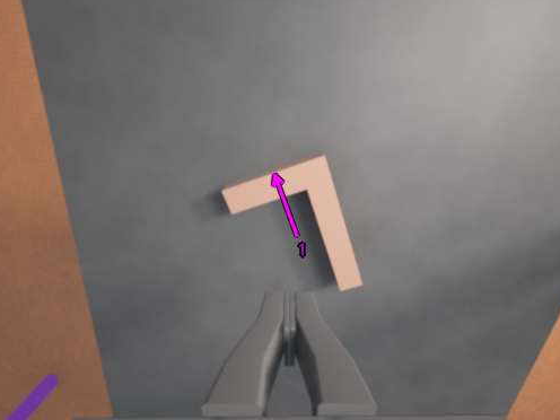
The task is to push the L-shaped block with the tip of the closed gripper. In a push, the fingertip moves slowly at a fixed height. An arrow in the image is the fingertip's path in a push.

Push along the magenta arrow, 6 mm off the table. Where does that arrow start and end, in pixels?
From (296, 235) to (274, 175)

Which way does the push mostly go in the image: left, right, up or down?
up

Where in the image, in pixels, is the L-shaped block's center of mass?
(309, 212)

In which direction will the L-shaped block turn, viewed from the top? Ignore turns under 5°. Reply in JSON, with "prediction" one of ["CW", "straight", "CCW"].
{"prediction": "CW"}
